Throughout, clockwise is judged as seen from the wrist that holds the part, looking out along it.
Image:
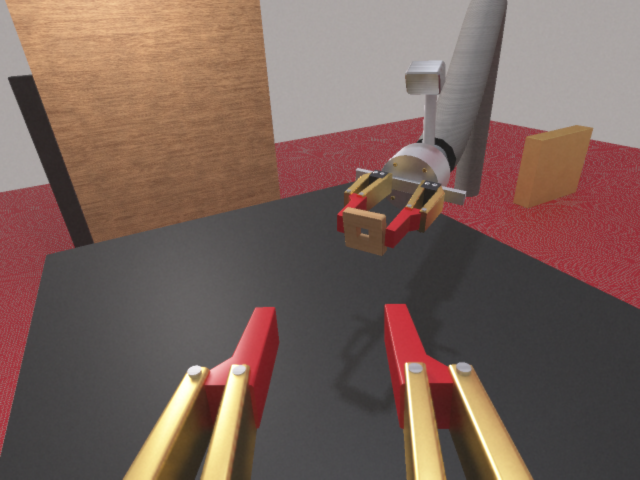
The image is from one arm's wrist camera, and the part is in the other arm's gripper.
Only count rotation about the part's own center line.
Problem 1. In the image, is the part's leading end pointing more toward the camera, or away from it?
toward
